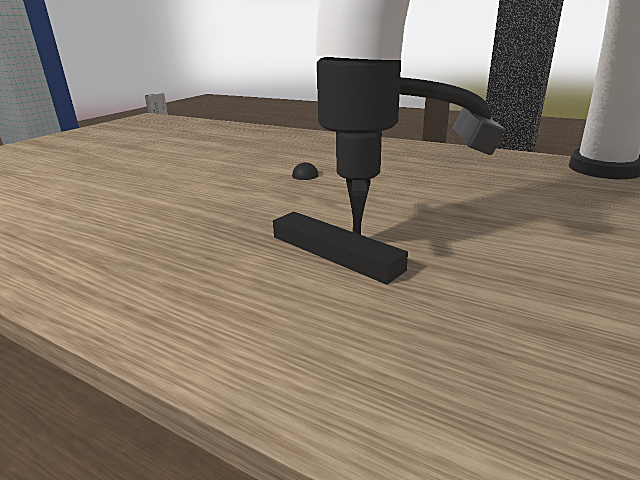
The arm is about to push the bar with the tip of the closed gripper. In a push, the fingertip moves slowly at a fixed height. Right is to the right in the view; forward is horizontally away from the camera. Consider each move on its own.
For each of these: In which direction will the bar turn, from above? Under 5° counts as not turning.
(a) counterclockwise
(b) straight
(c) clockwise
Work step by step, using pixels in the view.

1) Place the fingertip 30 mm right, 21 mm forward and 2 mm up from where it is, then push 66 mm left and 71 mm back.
Center of mass: (334, 243)
Path: (385, 223) to (320, 258)
Looking along the push, its line passes 13 mm left of the center of mass.
Pushing on the left turns it clockwise.
Answer: c

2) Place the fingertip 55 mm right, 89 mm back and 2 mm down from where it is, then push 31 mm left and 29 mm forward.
Center of mass: (334, 243)
Path: (434, 283) to (390, 266)
The line of the push goes through the center of mass.
That leaves almost no lever to turn it.
Answer: b

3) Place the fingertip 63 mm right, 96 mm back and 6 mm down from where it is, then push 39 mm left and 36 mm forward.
Center of mass: (334, 243)
Path: (445, 292) to (389, 270)
The line of the push goes through the center of mass.
That leaves almost no lever to turn it.
Answer: b
